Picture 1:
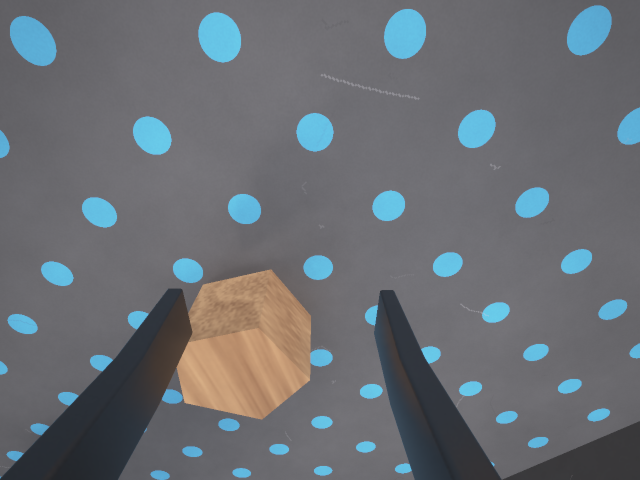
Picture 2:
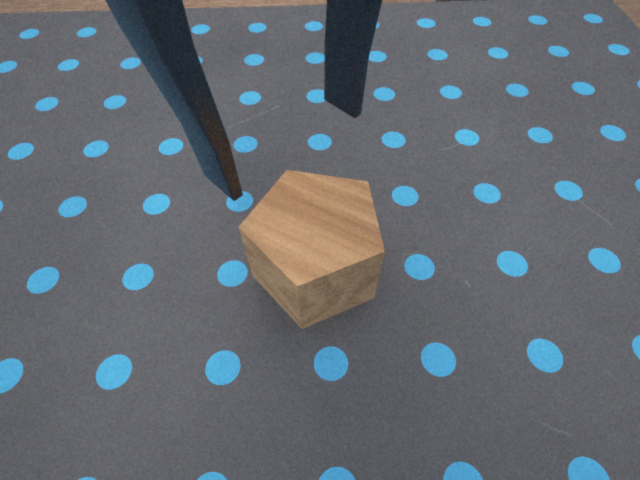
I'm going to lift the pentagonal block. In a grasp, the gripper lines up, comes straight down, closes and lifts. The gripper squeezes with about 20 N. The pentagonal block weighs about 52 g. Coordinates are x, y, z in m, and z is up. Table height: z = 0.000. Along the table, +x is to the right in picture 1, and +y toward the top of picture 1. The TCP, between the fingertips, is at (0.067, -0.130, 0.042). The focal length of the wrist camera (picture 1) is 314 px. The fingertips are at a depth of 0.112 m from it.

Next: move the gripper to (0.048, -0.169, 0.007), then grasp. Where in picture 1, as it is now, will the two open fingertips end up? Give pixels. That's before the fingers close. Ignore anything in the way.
(191, 324) and (321, 324)

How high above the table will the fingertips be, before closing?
0.007 m

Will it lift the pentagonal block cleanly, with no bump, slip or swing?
Yes.

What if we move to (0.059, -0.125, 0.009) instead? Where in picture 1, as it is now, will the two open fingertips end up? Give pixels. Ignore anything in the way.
(194, 251) and (346, 253)
